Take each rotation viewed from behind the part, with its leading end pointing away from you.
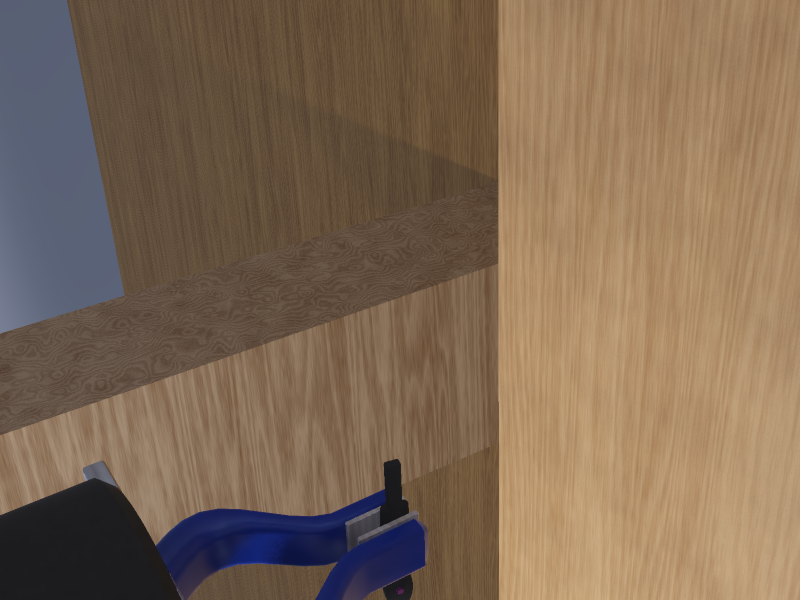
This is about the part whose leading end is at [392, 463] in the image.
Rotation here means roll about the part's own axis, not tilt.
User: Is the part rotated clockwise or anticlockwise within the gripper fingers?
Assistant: Anticlockwise
